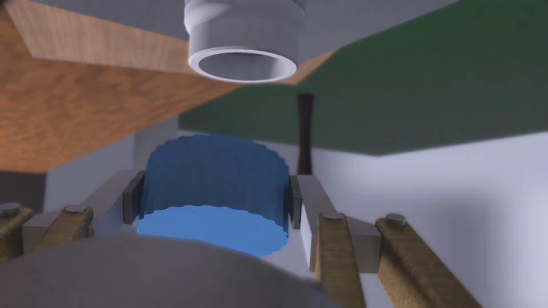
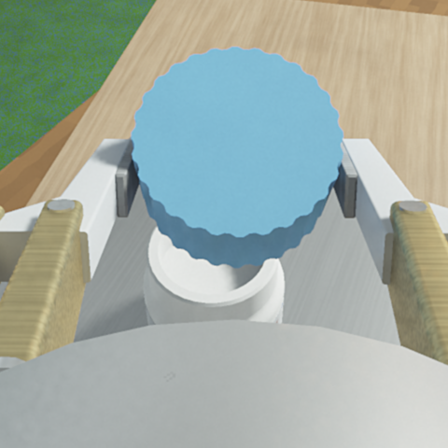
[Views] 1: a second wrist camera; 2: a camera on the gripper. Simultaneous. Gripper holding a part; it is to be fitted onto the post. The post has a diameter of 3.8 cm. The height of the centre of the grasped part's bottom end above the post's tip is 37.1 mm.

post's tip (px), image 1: (243, 67)
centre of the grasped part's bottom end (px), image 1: (219, 171)
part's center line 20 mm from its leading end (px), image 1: (213, 230)
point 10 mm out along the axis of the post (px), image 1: (242, 95)
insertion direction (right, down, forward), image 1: [0.03, -0.99, 0.16]
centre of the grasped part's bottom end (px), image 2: (234, 175)
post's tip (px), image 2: (212, 247)
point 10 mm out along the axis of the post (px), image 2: (211, 224)
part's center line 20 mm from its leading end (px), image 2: (237, 138)
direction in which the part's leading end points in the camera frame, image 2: [0.00, 0.48, 0.88]
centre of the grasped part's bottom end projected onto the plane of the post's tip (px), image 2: (234, 270)
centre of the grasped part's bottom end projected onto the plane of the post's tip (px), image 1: (224, 59)
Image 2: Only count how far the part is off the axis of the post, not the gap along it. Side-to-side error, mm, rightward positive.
6.1 mm
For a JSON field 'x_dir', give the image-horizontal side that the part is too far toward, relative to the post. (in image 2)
right
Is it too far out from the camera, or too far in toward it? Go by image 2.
Too far in toward the camera, 8.0 mm.
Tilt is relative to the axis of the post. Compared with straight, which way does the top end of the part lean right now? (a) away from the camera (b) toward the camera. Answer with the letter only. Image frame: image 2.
b
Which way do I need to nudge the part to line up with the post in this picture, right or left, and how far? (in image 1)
Right, 6.7 mm
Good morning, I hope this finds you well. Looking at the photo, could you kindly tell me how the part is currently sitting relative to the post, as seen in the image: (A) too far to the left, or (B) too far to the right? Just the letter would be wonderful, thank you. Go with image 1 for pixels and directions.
A
